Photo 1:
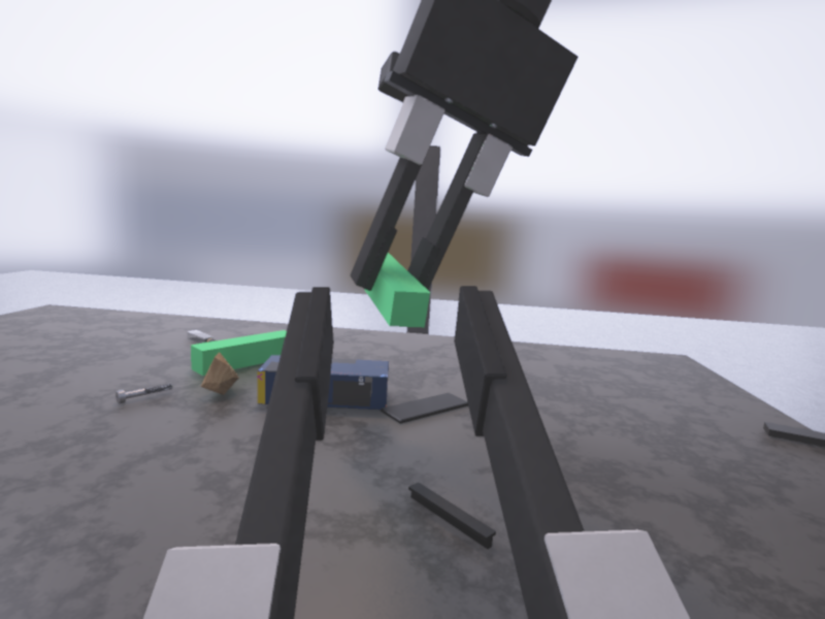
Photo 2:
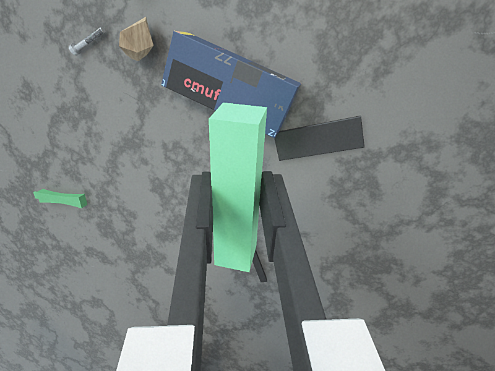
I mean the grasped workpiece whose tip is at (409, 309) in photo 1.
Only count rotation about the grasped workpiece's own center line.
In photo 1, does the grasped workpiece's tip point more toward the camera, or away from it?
Toward

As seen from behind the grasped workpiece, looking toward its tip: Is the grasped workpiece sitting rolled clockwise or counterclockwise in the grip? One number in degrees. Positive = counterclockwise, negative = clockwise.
-16

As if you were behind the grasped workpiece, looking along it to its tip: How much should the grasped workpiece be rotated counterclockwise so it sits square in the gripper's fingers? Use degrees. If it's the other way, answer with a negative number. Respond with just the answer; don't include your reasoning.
16

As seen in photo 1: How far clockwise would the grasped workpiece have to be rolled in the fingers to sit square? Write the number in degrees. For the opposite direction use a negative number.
16
